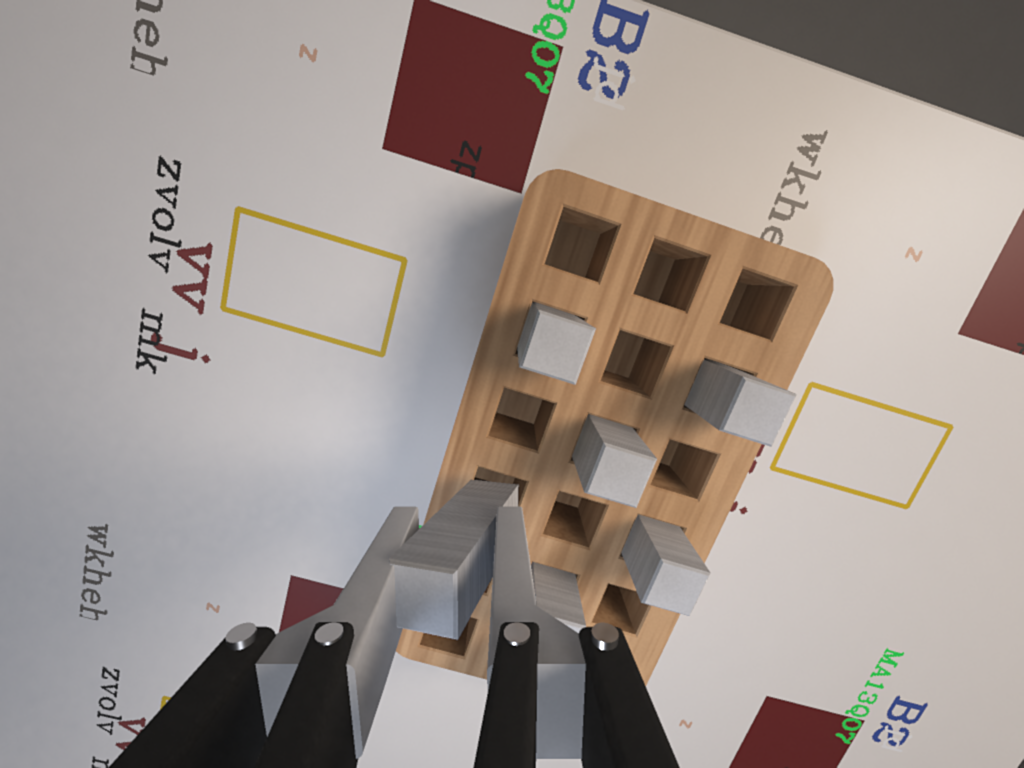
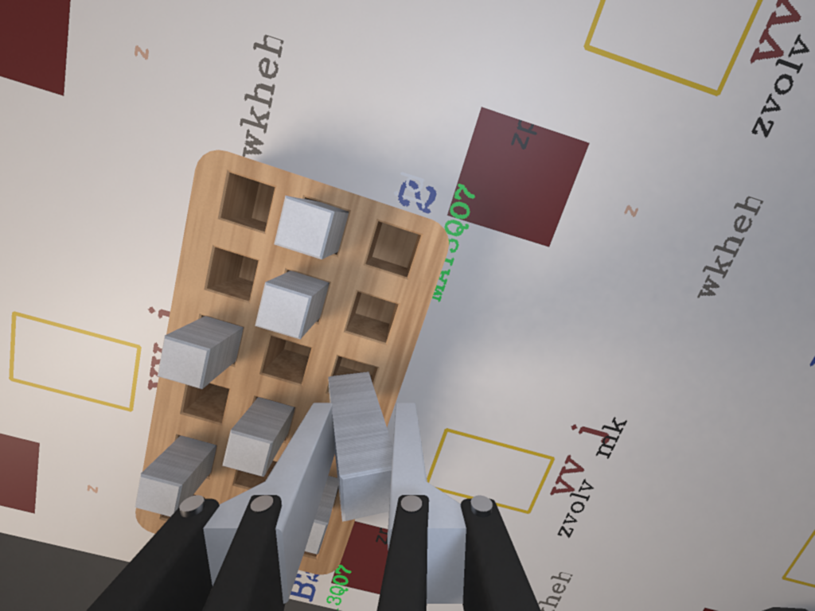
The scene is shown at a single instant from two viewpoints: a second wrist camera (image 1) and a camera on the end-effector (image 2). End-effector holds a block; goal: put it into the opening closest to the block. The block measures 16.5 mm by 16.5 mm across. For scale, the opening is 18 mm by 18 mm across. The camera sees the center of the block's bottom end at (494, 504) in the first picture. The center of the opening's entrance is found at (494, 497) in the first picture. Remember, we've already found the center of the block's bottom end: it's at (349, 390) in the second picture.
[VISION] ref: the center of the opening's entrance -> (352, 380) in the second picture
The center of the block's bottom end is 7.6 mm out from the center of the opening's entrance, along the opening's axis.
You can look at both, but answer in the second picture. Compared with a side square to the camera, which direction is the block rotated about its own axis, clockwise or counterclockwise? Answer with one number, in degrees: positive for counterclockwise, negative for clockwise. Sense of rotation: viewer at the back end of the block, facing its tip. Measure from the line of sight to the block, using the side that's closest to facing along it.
-8
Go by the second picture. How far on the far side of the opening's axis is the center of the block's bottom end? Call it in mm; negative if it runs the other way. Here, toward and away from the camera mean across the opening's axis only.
1.1
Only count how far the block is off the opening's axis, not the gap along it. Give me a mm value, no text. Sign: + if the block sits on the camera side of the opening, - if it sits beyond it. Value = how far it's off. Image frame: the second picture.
-1.1
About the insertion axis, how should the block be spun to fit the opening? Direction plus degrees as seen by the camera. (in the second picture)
CW 18°
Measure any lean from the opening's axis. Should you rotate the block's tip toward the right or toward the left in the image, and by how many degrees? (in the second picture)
Toward the right, 16°
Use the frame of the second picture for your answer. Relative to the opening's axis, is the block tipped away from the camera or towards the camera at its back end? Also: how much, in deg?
0 degrees
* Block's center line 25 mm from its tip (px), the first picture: (468, 538)
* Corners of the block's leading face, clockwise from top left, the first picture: (473, 481), (516, 485), (515, 528), (473, 523)
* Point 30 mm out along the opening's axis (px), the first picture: (491, 546)
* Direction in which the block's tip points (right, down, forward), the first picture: [0.26, -0.13, 0.96]
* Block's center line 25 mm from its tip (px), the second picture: (357, 428)
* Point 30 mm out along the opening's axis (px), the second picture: (340, 416)
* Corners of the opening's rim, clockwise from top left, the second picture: (338, 356), (377, 368), (366, 403), (327, 392)
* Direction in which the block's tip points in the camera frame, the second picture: [-0.26, -0.32, 0.91]
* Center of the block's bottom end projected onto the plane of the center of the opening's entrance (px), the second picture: (351, 382)
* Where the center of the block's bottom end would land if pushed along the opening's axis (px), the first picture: (495, 494)
